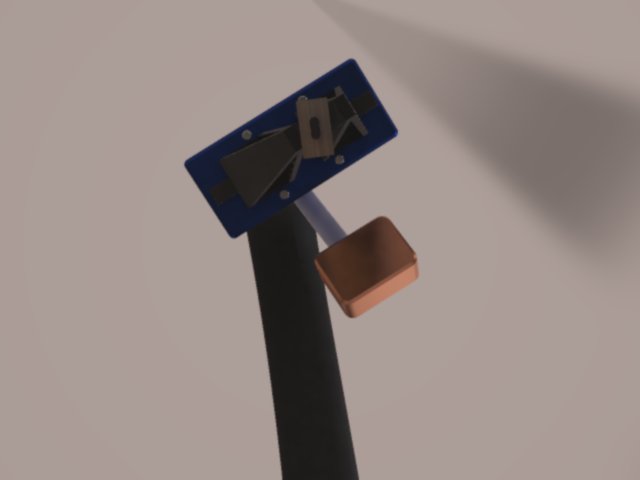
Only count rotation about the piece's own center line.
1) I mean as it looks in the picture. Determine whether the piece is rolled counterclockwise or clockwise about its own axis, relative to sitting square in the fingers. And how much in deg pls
24 deg clockwise
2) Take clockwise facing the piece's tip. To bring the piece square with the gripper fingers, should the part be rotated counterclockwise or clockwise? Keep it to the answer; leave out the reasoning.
Counterclockwise
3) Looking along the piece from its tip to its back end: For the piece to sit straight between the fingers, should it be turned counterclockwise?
Yes
